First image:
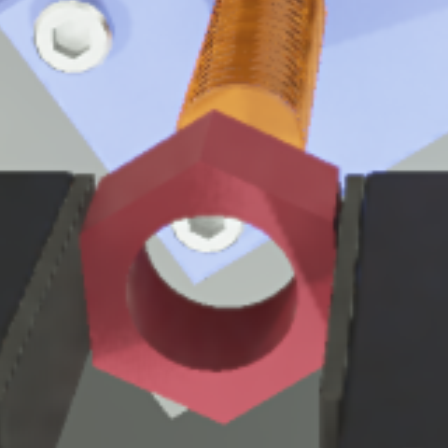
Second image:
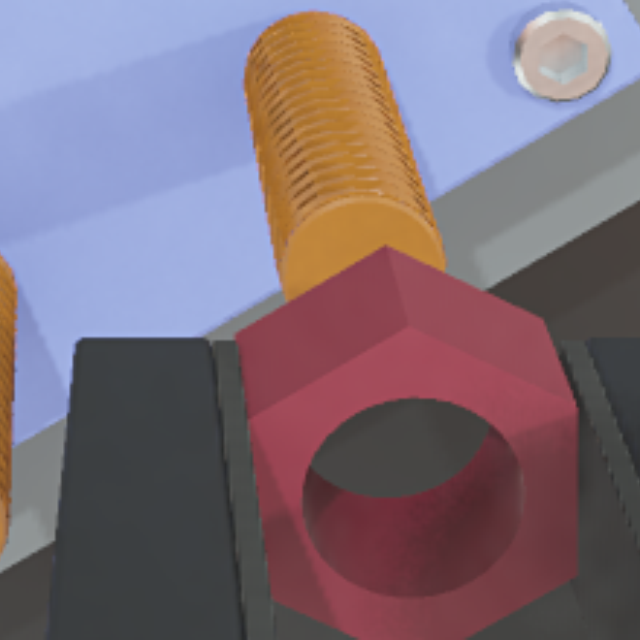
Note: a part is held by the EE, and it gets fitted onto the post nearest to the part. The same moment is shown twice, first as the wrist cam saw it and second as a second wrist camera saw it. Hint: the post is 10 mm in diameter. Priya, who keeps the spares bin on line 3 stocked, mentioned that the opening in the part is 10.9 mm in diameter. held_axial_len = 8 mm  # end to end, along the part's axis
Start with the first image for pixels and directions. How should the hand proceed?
It's lined up and straight, so push it straight on.
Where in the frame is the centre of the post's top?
(239, 145)
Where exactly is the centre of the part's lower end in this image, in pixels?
(225, 234)
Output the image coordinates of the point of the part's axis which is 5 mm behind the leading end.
(217, 269)
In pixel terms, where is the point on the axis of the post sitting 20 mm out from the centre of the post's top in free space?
(210, 274)
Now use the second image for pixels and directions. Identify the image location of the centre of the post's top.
(363, 273)
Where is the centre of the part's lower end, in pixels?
(389, 404)
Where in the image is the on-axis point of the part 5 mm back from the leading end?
(403, 458)
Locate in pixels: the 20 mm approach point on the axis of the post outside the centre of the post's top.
(413, 470)
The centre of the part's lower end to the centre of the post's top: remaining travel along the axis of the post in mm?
14.1 mm
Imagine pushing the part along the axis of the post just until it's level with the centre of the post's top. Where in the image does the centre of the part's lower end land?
(356, 272)
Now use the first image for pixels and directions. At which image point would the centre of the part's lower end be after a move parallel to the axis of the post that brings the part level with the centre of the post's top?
(245, 146)
